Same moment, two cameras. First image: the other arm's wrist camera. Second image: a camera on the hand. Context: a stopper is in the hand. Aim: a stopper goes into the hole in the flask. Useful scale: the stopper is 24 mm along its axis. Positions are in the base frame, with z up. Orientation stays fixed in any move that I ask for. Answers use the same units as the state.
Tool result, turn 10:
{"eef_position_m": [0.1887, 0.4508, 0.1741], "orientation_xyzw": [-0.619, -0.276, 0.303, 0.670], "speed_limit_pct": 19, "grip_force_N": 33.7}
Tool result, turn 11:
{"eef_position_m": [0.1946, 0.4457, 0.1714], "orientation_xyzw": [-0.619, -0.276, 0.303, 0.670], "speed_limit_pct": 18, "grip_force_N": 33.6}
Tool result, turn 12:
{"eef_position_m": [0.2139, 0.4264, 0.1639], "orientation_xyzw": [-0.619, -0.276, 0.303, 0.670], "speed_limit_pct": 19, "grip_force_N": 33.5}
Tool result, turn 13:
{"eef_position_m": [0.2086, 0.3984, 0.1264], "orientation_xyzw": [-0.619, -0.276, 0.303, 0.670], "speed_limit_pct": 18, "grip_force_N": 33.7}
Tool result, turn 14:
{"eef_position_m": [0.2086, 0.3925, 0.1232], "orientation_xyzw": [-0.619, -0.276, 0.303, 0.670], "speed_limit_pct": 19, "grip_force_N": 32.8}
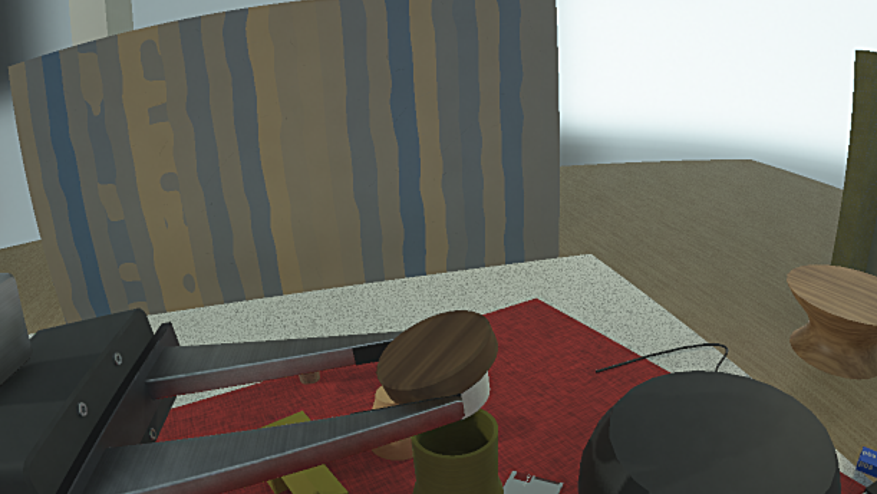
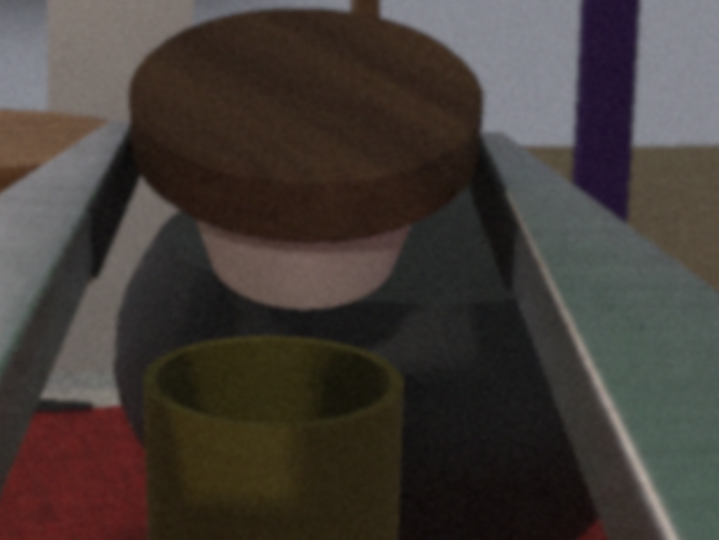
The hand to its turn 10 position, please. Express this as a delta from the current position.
[-0.0199, 0.0583, 0.0509]
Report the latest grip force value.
32.8 N
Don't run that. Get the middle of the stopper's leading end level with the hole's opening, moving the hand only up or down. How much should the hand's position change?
[0.0000, 0.0000, -0.0161]
